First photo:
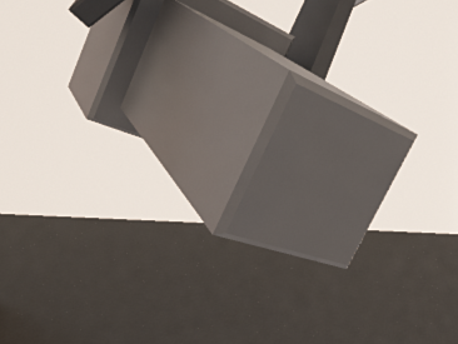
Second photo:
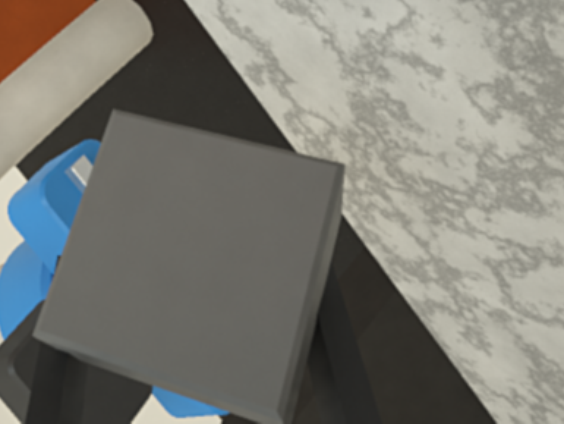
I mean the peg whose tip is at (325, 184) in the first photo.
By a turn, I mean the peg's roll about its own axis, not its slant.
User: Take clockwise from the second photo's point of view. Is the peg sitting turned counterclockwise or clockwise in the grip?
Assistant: Clockwise
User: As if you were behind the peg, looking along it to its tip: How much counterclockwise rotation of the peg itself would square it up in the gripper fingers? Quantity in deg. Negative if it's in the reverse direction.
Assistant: 20
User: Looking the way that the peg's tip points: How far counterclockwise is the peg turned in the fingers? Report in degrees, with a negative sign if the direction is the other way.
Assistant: -20
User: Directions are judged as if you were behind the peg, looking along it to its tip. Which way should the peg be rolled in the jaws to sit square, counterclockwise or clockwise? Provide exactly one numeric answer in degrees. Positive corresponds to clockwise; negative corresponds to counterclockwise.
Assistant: -20
